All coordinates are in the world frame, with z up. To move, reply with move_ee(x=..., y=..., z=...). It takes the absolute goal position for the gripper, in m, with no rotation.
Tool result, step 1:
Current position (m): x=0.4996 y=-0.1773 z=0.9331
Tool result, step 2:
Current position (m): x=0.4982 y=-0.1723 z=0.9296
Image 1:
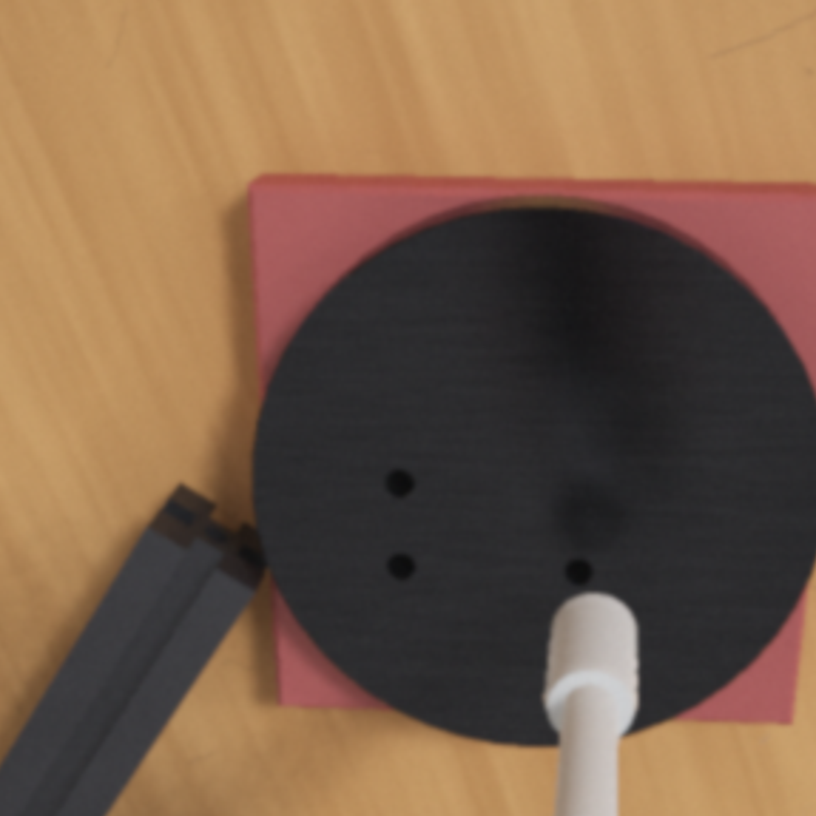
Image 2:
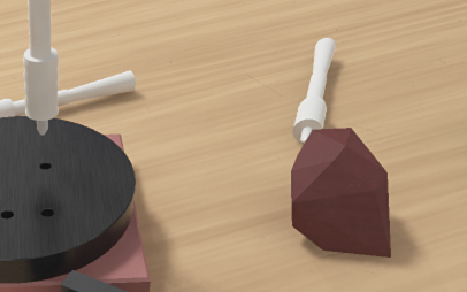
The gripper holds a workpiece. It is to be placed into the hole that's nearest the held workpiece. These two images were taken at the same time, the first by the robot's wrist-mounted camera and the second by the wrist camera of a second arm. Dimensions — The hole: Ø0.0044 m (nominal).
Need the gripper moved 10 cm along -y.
move_ee(x=0.4982, y=-0.2723, z=0.9296)

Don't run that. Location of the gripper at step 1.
x=0.4996 y=-0.1773 z=0.9331
